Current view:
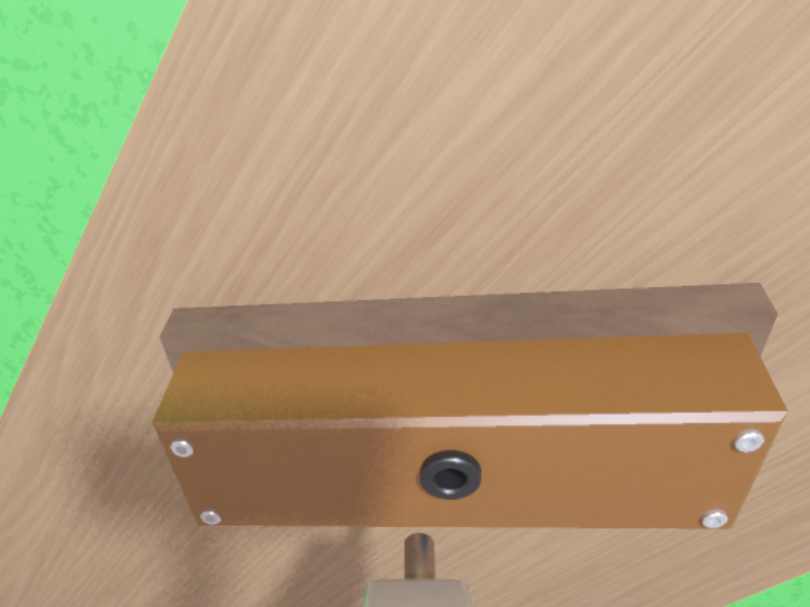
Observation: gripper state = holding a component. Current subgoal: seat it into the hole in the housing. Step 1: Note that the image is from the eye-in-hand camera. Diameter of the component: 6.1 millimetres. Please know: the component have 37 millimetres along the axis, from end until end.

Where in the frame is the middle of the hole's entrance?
[450, 481]
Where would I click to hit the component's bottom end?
[418, 541]
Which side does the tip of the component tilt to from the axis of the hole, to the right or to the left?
Left
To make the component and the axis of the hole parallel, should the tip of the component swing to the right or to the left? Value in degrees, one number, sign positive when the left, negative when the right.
-3
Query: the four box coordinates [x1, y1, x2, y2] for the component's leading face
[408, 533, 429, 549]
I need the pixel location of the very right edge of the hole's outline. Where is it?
[466, 481]
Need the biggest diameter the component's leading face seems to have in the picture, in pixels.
22 px
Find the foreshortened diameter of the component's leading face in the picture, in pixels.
16 px
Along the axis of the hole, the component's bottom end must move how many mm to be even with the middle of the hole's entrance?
9.5 mm
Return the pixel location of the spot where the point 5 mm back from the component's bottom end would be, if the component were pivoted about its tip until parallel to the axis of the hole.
[418, 561]
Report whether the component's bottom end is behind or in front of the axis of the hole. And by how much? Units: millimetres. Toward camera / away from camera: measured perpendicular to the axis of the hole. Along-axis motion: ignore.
Behind, 8.0 mm
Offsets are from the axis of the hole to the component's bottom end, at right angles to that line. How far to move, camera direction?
8.0 mm toward the camera.
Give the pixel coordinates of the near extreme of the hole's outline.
[450, 470]
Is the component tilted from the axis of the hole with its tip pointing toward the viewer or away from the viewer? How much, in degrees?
Away, 11°
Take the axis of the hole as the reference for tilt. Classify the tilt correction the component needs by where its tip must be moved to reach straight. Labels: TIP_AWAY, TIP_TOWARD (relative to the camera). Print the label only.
TIP_TOWARD
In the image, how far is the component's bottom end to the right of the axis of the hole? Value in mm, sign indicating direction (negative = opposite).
-6.2
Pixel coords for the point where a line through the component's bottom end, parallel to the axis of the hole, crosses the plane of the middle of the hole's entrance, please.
[420, 506]
